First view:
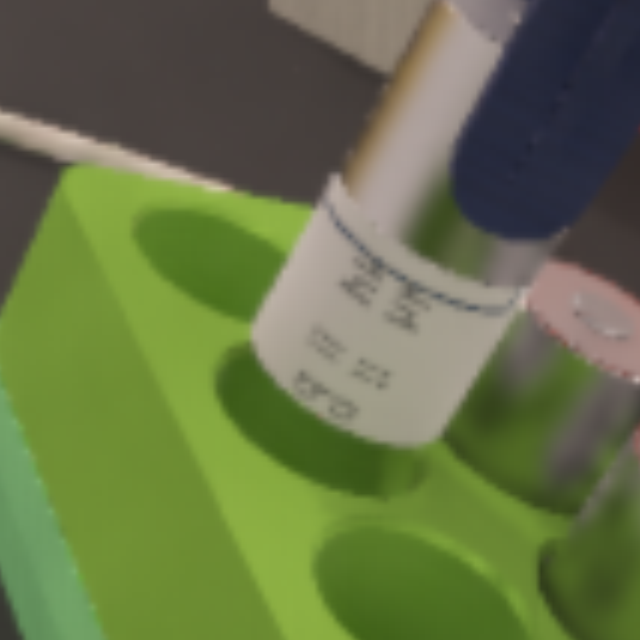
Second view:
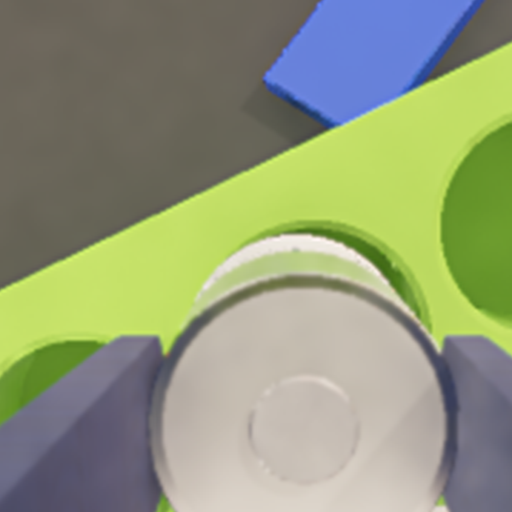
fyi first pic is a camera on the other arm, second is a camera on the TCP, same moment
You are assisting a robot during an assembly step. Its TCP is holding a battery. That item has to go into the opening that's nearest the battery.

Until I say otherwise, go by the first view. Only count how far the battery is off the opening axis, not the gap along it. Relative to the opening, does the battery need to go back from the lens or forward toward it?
Back from the lens, 2.7 mm.

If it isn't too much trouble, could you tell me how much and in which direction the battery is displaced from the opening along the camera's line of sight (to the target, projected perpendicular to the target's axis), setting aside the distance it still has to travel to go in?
2.7 mm toward the camera
